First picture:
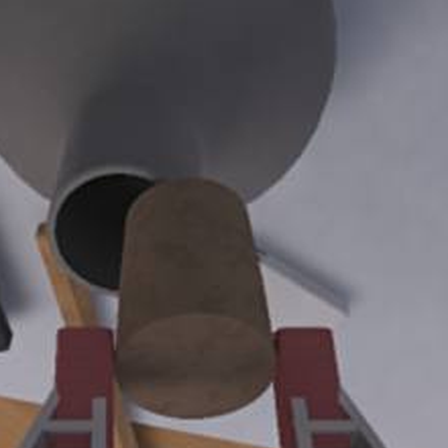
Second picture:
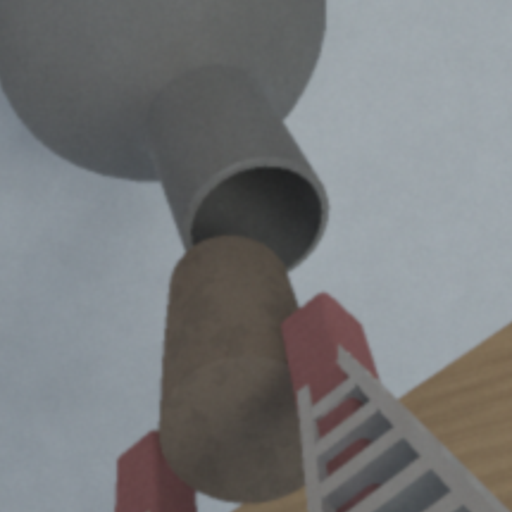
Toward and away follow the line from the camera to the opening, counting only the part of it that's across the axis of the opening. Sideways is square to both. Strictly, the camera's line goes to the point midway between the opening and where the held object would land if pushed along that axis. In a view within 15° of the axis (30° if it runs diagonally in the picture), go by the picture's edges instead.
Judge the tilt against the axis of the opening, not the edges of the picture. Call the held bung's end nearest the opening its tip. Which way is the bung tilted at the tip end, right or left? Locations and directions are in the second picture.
Right

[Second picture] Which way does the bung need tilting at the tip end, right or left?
Left

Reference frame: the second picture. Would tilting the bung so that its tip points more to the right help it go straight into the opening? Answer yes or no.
no

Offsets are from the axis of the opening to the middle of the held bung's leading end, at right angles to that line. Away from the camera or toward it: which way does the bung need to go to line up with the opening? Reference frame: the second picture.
toward

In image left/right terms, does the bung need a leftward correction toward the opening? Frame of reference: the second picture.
No

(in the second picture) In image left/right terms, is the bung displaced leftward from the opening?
Yes

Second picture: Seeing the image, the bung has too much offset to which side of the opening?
The left

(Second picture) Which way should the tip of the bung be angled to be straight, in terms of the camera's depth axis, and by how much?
Toward the camera, 10°
